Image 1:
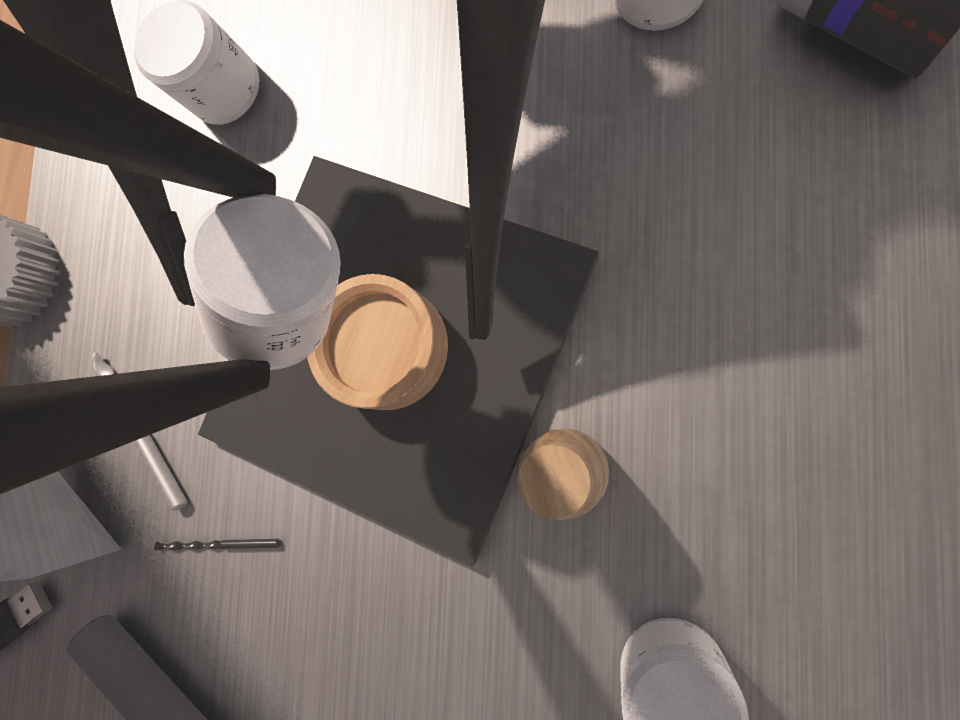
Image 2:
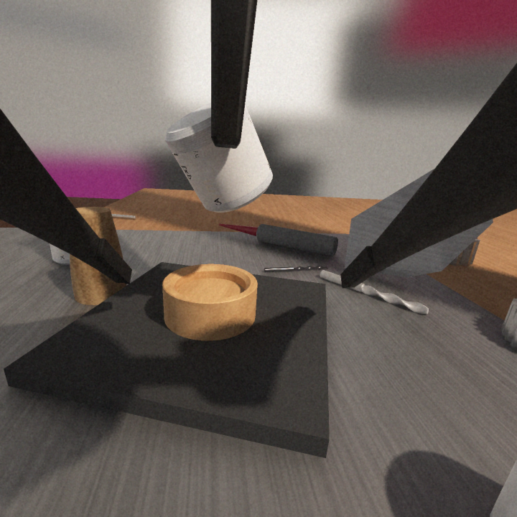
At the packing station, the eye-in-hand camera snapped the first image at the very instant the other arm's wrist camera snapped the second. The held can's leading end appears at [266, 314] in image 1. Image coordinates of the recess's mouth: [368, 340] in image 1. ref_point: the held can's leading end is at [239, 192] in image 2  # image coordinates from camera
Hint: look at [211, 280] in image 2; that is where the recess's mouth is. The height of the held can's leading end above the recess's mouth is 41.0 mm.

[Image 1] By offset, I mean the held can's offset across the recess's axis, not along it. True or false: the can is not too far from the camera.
False
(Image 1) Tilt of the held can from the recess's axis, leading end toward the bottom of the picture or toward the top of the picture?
down
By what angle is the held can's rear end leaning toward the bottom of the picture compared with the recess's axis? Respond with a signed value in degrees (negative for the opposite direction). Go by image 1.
-21
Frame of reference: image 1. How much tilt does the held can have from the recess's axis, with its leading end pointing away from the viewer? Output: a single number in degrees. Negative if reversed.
24
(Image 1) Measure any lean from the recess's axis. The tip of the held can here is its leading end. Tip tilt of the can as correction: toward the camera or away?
As correction, the tip should be tilted 24° toward the camera.
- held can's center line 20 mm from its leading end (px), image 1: [265, 281]
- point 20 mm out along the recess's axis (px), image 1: [341, 330]
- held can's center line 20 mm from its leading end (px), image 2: [217, 148]
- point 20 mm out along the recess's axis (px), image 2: [211, 239]
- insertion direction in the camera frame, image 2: [-0.06, 0.94, 0.34]
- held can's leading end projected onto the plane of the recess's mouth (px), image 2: [235, 280]
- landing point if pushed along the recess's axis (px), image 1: [334, 337]
